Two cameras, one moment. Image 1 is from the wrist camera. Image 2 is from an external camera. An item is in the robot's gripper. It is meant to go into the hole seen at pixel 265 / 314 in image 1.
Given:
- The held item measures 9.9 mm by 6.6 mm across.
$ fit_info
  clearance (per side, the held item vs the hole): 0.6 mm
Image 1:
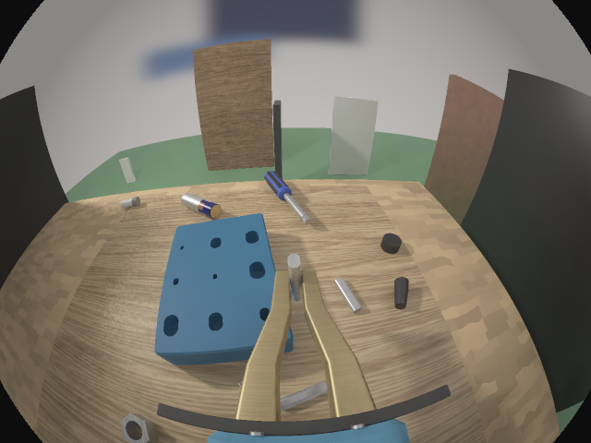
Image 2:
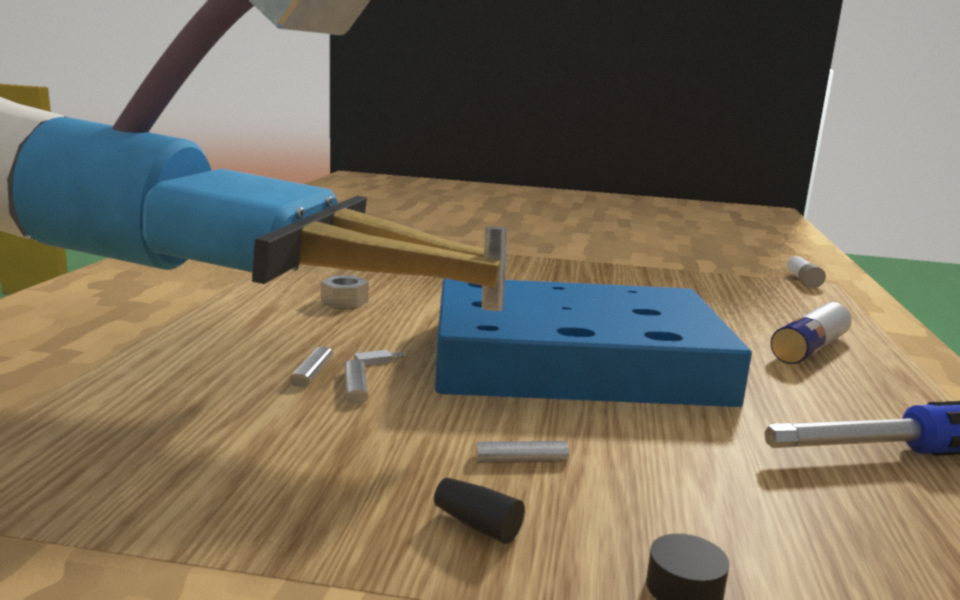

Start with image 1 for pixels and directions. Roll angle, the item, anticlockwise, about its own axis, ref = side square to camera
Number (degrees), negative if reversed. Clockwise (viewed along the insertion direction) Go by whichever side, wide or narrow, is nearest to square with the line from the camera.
-2
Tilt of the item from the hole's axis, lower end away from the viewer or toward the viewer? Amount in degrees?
away, 1 degree
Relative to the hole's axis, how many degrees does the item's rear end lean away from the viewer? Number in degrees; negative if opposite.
-1
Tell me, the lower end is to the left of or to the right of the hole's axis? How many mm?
right, 23.5 mm
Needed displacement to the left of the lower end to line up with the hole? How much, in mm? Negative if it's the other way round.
+23.5
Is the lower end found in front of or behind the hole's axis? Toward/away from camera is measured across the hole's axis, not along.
behind
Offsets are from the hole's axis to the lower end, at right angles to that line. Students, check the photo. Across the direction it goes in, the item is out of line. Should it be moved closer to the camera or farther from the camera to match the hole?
Closer
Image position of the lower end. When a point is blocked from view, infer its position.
(297, 294)
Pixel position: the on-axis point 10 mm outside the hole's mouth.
(263, 307)
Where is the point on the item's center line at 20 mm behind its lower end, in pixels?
(295, 277)
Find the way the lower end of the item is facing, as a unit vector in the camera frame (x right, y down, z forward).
[0.05, 0.76, 0.64]
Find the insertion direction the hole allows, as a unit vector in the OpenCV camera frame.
[-0.01, 0.78, 0.62]
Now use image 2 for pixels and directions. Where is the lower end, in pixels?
(492, 308)
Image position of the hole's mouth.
(487, 328)
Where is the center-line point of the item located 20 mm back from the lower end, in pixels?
(494, 264)
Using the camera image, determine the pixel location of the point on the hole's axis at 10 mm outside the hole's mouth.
(488, 308)
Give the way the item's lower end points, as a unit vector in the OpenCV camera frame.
[-0.04, 0.97, 0.24]
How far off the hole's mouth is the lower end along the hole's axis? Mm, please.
17.5 mm
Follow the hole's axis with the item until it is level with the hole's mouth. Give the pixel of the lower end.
(490, 345)
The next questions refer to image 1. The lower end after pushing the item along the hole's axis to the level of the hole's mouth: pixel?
(297, 307)
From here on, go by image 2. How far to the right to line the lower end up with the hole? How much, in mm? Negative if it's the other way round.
-1.8
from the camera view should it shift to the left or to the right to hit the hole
to the left
